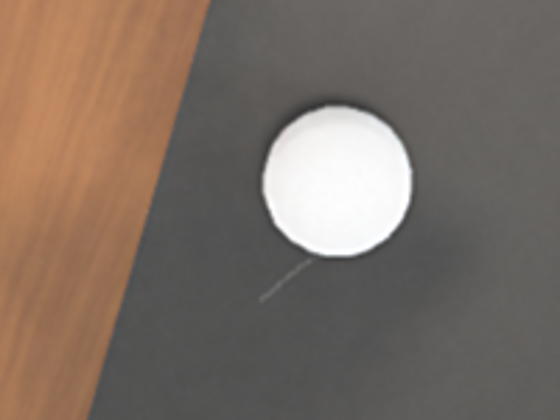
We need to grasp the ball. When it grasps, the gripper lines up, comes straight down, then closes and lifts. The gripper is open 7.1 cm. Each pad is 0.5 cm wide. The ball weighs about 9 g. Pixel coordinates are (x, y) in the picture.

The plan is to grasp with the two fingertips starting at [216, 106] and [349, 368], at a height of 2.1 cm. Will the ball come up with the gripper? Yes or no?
No
